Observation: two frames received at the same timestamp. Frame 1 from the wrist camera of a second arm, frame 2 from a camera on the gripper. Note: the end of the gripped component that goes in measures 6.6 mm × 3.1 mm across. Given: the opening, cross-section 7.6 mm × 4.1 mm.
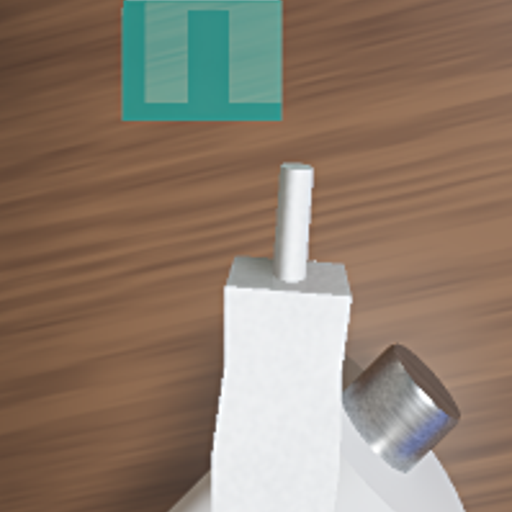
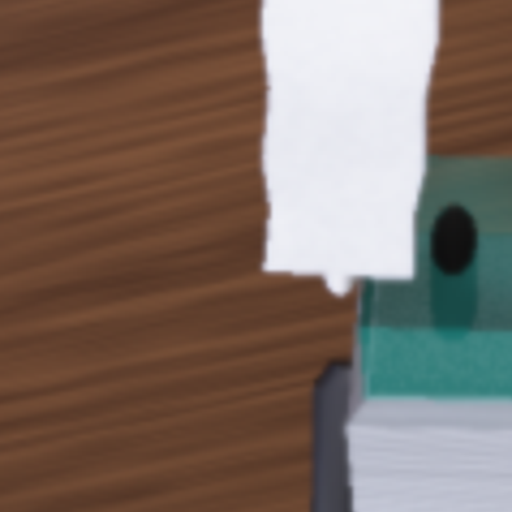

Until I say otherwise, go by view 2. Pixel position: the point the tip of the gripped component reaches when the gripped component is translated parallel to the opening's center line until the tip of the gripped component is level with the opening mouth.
(344, 294)

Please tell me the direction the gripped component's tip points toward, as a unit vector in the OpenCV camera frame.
[-0.11, 0.63, 0.77]

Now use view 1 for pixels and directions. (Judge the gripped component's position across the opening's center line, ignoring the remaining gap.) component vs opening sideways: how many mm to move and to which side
8.7 mm, left

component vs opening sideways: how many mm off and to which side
8.7 mm, right

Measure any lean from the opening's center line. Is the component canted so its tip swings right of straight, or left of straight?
Right

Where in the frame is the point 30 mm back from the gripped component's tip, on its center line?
(273, 494)

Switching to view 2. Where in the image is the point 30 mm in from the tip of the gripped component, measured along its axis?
(353, 22)

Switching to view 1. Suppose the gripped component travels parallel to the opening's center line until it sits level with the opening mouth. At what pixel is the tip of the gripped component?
(296, 116)

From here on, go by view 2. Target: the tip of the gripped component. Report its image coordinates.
(342, 260)

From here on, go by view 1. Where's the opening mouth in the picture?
(208, 111)

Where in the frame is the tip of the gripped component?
(296, 166)

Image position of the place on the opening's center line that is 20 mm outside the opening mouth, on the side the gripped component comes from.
(207, 313)

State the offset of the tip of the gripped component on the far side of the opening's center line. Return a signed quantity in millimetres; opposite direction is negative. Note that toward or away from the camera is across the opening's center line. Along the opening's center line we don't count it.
-6.1

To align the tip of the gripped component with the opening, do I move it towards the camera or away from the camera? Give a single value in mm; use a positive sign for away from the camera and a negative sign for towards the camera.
6.1

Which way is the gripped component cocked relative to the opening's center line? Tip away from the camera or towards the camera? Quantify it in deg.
Away, 2.4 degrees

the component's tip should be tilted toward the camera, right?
yes

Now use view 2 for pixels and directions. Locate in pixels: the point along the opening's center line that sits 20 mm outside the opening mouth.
(453, 85)

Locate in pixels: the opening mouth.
(453, 239)

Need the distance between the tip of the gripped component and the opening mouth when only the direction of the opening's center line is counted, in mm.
4.7 mm

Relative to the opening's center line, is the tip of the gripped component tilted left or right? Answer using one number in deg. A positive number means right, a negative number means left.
-4.1

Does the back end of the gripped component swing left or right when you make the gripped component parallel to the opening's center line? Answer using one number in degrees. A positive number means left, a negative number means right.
4.1

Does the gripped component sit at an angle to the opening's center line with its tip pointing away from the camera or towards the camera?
Away

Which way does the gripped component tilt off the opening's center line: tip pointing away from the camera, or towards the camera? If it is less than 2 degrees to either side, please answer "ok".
Away
